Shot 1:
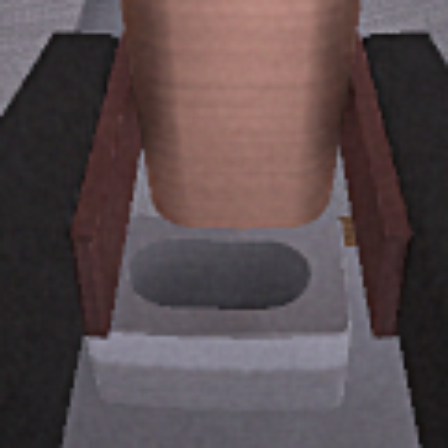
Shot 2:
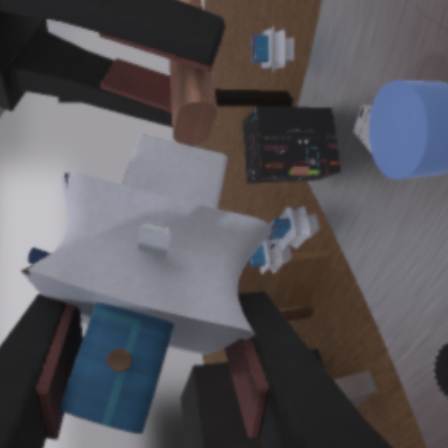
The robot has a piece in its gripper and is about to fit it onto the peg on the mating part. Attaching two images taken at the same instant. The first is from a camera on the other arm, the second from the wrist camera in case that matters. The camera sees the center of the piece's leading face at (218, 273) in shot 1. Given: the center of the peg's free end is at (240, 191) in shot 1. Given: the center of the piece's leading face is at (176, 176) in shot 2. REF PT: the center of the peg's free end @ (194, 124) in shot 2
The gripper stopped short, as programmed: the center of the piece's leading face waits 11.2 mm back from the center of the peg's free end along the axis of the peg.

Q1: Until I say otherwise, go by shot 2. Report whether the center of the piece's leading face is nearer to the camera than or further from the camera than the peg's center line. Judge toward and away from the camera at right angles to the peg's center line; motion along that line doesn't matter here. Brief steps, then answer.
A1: Shot 2: leading end at (176, 176), peg at (194, 124)
Shot 1: leading end at (218, 273), peg at (240, 191)
Let g be the gap along the axis, d the offset away from shot 2's camera, and s the offset to the right in shot 2
s ≈ -4.4 mm
In shot 2 it looks 10.0 mm out along the axis: 0.83 g + 0.55 d + 0.02 s = 10.0
In shot 1 it looks -2.1 mm across the axis (right is positive): -0.98 d + 0.18 s = -2.1
Solving: g = 11.3 mm, d = 1.3 mm
Final answer: further
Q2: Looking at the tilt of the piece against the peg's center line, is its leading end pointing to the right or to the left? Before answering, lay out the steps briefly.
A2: Leading end at (176, 176)
30 mm back along its center line: (134, 322)
If it were straight, that would be at (182, 328)
The difference has a component of 47.0 px to the left
At about 5.91 px/mm, that's 47.0 / 5.91 = 8.0 mm
Its rear end leans asin(8.0 / 30) = 15° that way, so its leading end points to the right
Final answer: right
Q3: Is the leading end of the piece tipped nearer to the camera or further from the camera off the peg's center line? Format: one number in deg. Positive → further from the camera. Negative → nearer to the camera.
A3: 4
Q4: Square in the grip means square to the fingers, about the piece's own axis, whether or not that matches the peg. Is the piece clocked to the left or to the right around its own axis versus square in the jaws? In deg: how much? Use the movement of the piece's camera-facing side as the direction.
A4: right, 3 degrees
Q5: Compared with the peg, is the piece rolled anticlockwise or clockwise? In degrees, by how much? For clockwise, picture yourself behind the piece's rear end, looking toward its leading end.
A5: anticlockwise, 2 degrees
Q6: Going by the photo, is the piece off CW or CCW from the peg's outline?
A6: It's off 2° CCW.
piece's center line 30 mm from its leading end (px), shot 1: (227, 410)
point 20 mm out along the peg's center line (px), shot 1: (240, 270)
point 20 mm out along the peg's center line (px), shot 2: (201, 213)
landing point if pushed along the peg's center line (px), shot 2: (174, 129)
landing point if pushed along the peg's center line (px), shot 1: (216, 228)
